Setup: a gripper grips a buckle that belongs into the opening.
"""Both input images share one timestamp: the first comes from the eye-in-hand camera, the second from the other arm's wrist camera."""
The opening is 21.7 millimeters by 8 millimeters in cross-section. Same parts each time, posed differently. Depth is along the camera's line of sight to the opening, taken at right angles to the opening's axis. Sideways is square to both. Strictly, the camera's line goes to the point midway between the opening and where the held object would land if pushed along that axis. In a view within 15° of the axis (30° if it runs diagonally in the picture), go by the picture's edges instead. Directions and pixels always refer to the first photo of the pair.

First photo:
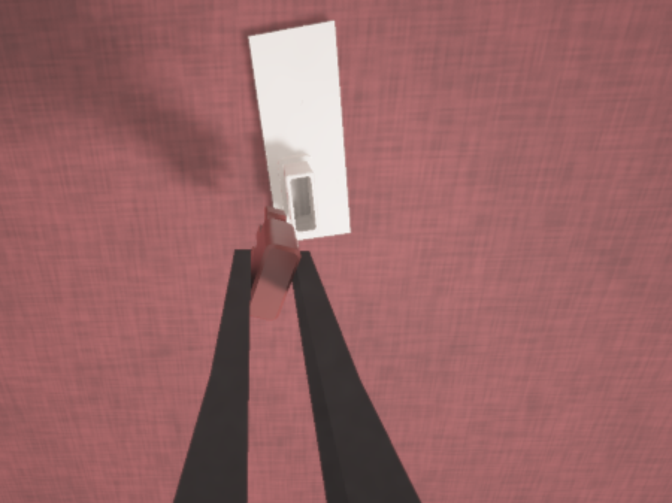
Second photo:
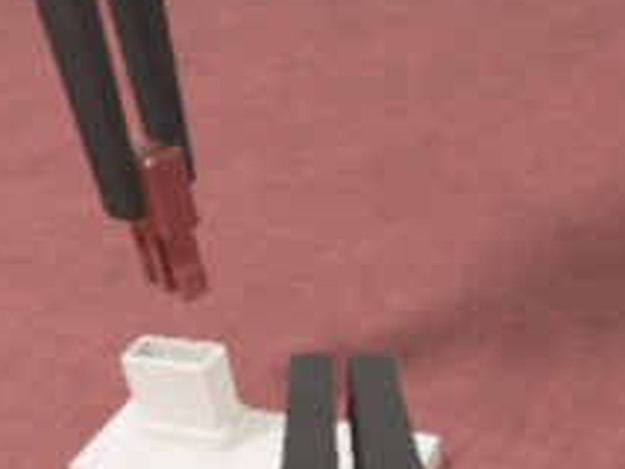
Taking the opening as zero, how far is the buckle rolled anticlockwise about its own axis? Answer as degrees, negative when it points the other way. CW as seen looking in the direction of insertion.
-25
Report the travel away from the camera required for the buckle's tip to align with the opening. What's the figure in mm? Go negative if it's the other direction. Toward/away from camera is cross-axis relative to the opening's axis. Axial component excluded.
-4.0
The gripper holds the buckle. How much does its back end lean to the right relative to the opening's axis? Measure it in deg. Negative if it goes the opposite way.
0
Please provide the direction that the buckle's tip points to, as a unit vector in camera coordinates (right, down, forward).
[0.02, -0.43, 0.90]

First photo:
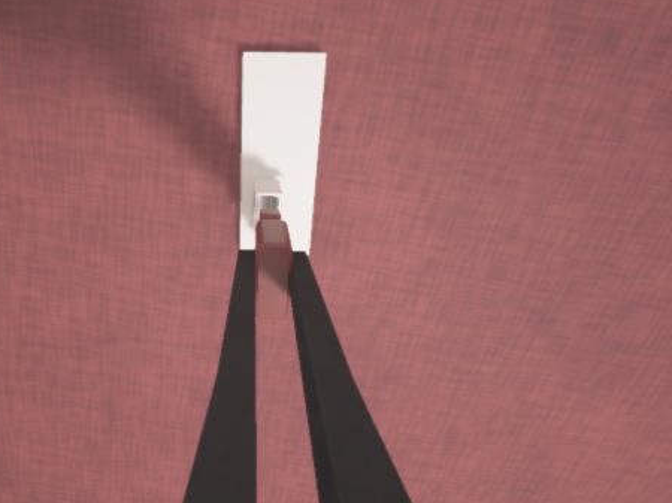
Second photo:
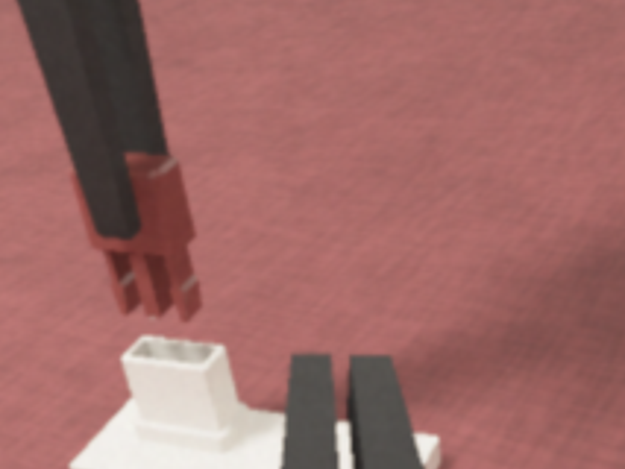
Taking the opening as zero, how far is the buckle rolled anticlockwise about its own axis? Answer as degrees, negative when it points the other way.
0
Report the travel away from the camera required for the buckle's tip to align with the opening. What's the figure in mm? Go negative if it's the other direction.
0.0
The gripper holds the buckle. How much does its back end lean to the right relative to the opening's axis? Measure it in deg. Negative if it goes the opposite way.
0
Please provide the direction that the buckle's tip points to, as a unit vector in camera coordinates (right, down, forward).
[0.03, -0.40, 0.92]

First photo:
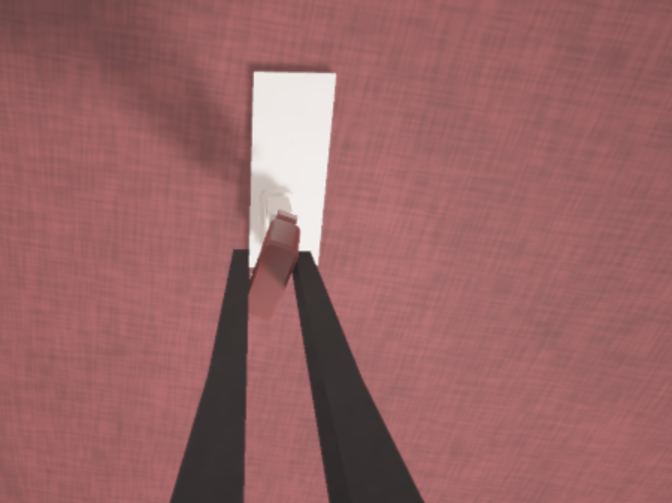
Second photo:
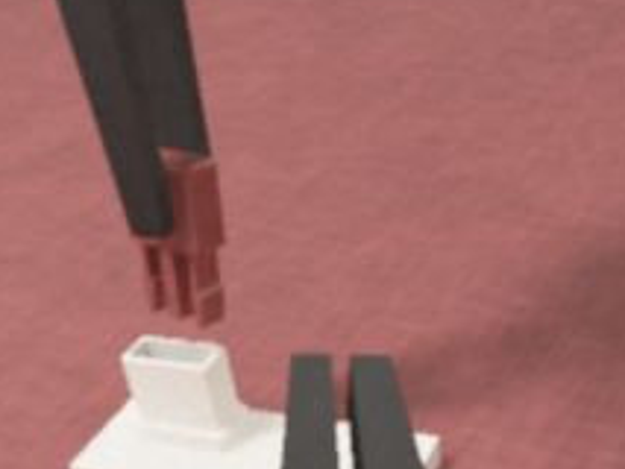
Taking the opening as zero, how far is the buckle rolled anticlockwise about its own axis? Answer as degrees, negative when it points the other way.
-16
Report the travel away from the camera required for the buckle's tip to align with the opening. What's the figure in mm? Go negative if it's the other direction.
6.7
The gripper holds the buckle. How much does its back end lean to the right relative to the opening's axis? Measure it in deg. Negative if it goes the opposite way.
-8
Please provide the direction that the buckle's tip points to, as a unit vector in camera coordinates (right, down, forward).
[0.17, -0.37, 0.91]

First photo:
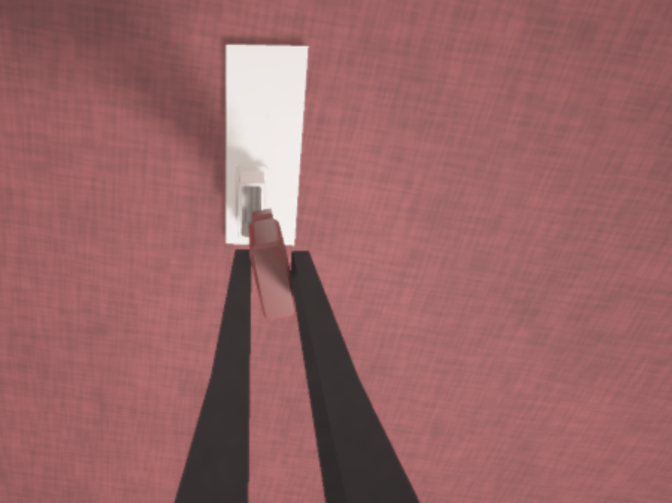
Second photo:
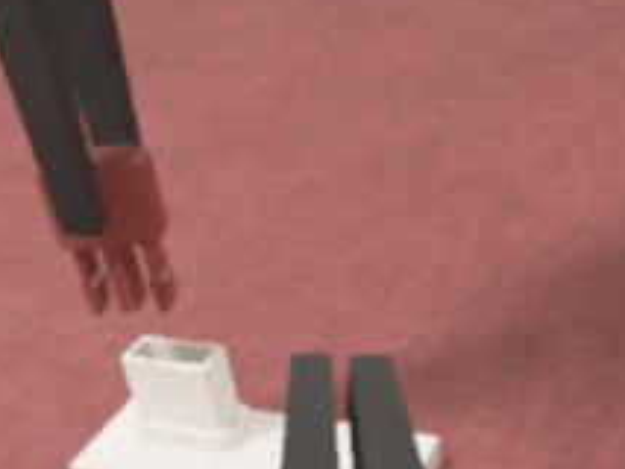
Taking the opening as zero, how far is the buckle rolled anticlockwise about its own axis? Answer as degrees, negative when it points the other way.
13
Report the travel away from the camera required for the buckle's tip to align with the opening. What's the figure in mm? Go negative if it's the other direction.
-2.9
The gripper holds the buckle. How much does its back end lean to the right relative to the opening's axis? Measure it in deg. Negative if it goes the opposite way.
2
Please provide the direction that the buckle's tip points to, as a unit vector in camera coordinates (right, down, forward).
[-0.01, -0.39, 0.92]

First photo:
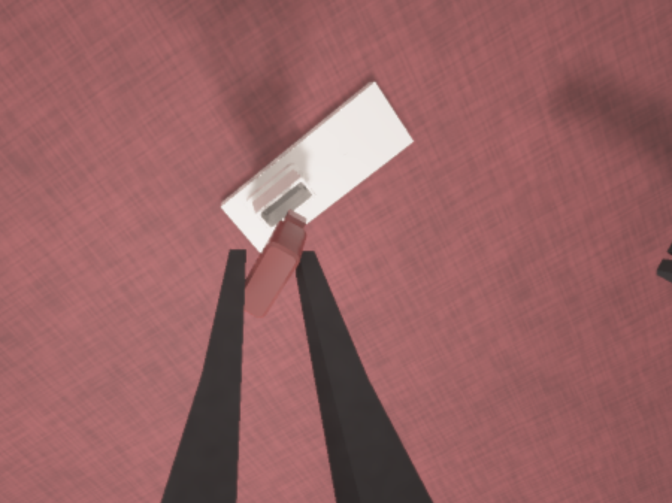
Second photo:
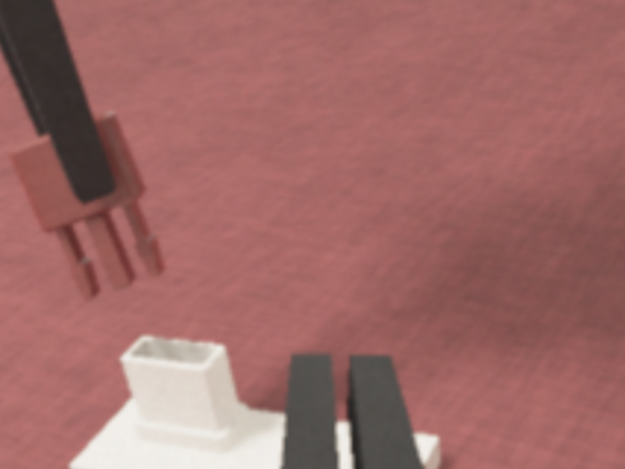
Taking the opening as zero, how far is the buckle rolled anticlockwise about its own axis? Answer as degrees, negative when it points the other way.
25
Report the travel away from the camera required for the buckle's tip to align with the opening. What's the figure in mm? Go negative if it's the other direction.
-3.7
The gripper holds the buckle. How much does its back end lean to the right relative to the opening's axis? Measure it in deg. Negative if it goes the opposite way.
-17
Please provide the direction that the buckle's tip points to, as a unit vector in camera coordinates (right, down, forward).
[0.25, -0.38, 0.89]

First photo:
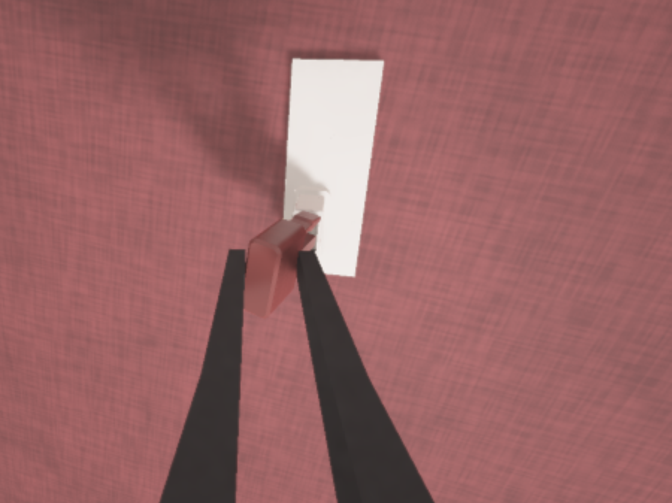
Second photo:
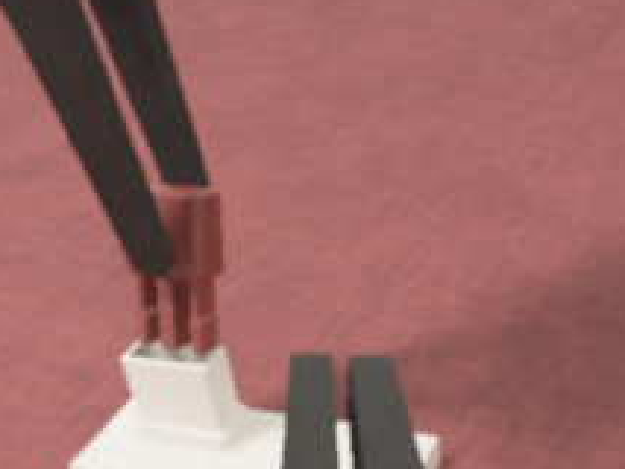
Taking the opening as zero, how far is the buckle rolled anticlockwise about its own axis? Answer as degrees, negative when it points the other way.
-8
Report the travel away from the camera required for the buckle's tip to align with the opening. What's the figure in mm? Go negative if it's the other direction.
2.4
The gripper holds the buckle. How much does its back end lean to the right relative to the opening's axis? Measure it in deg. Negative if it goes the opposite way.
-17
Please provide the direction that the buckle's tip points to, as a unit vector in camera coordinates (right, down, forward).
[0.49, -0.34, 0.80]
